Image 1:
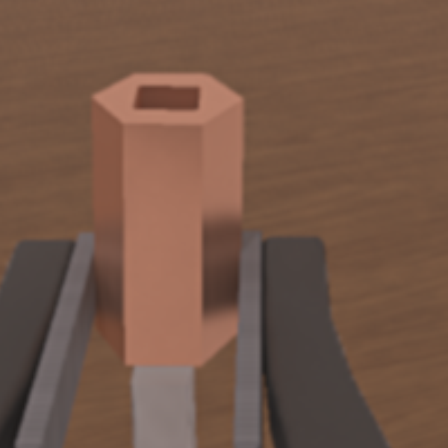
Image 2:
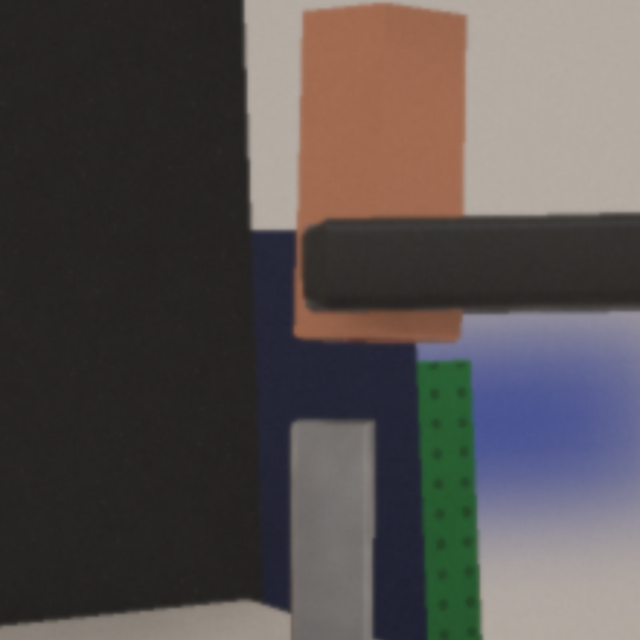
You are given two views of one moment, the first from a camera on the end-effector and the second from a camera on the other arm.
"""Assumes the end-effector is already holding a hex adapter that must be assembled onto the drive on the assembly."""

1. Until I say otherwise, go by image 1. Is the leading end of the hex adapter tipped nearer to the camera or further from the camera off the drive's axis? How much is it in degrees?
further, 1.1°
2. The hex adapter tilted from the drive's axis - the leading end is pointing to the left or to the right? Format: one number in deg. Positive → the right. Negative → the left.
-1.8
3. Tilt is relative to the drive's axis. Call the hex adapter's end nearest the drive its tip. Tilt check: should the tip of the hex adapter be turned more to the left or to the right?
right
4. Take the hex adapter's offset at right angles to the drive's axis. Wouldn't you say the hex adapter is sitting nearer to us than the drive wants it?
Yes
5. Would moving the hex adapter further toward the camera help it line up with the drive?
No
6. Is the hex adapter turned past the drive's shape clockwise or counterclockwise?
counterclockwise
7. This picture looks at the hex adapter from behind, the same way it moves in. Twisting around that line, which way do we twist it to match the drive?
Clockwise.
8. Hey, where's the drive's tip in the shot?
(162,368)
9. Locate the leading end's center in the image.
(167,331)
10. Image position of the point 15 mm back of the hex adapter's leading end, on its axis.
(167,204)
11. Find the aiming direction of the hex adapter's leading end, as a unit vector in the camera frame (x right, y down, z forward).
[-0.01, 0.97, 0.22]
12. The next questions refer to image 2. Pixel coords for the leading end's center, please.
(378,340)
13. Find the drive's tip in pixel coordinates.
(333,422)
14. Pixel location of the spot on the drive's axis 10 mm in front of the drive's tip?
(333,301)
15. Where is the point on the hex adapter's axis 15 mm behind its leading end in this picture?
(382,162)
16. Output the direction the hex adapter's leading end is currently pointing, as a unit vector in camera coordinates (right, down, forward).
[-0.02, 1.00, -0.10]
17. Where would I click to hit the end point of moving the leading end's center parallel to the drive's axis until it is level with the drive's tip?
(378,421)
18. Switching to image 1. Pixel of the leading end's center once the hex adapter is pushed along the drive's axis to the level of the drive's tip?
(169,387)
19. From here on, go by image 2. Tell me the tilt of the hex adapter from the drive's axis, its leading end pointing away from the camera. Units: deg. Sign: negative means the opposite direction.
-1.9
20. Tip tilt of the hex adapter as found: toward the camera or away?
As found, the tip is tilted 1.9° toward the camera.
